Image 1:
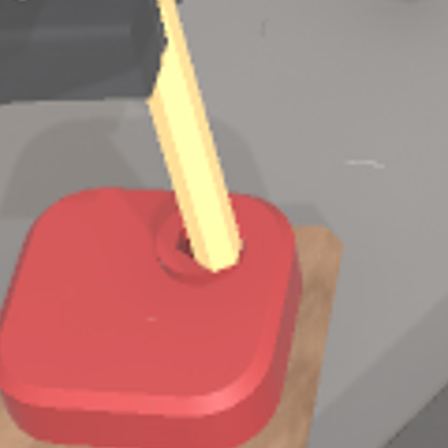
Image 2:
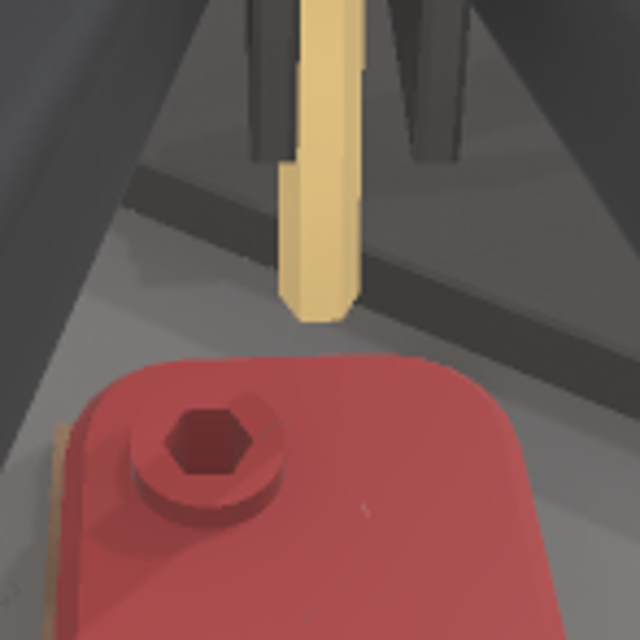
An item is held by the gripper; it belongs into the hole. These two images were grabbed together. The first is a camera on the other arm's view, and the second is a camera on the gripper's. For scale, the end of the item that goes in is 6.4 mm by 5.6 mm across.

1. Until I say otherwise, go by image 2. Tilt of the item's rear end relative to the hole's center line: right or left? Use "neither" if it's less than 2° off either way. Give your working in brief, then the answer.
Tip at (318, 298)
20 mm back along its center line: (319, 105)
If it were straight, that would be at (325, 98)
The difference has a component of 6.4 px left
At about 13.18 px/mm, that's 6.4 / 13.18 = 0.5 mm
Its rear end leans asin(0.5 / 20) = 1° that way, so its tip points right
=> neither
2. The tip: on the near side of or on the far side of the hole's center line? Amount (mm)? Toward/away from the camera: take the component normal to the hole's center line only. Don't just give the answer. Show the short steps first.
Image 2: tip at (318, 298), hole at (207, 441)
Image 1: tip at (219, 254), hole at (200, 238)
Let g be the gap along the axis, d the offset away from image 2's camera, and s the offset to the right in image 2
s ≈ 8.7 mm
In image 2 it looks 10.7 mm out along the axis: 0.67 g + 0.75 d - 0.03 s = 10.7
In image 1 it looks -2.7 mm out along the axis: 0.63 g - 0.35 d - 0.69 s = -2.7
Solving: g = 8.9 mm, d = 6.6 mm
=> Far side, 6.6 mm
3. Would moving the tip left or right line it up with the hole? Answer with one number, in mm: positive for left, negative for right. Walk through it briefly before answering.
Tip at (318, 298), hole at (207, 441)
Gap along the axis ≈ 9.0 mm
Pushed straight in, it lands at (316, 379)
Its miss has a component of 107.1 px right
Scale that way ≈ 12.26 px/mm
Offset = 107.1 / 12.26 = 8.7 mm
=> +8.7
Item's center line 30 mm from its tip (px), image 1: (174, 99)
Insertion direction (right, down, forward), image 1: [0.11, 0.73, 0.67]
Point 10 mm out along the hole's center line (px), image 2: (207, 347)
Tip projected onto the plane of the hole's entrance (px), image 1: (229, 294)
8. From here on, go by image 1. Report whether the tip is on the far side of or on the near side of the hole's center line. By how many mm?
Near side, 10.8 mm
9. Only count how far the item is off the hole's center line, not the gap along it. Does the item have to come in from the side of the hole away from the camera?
No
